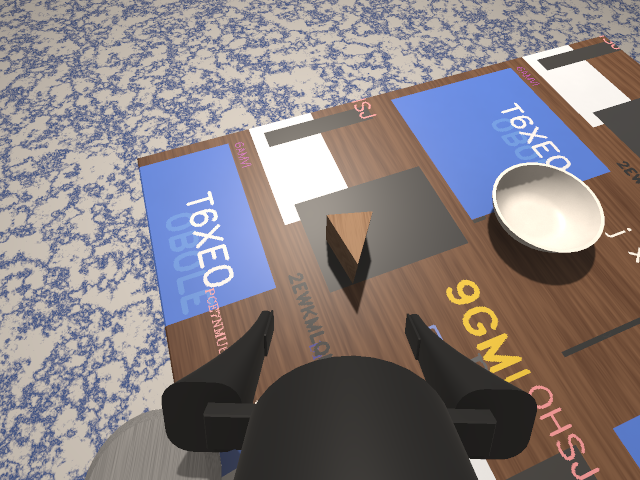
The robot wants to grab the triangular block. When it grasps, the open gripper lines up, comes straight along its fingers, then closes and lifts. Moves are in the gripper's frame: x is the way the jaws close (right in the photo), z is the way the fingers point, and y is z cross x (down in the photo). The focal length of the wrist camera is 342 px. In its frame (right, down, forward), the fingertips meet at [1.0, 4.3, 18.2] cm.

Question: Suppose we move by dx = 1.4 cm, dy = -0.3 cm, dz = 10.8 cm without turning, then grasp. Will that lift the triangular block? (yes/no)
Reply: yes

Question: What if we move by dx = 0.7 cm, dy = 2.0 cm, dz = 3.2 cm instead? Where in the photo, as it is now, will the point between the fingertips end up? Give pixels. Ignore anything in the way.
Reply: [347, 322]

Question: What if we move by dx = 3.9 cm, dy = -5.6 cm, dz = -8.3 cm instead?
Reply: [516, 303]

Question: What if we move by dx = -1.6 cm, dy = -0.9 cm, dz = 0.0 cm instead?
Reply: [308, 306]

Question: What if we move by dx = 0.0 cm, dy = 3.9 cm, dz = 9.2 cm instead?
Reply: [333, 304]

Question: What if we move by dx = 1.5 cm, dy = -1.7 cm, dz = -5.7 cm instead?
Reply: [389, 365]

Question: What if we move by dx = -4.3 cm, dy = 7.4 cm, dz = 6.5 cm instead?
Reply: [278, 359]

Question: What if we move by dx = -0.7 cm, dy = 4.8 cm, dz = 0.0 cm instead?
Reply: [324, 395]

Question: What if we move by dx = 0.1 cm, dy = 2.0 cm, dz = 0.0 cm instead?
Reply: [340, 353]
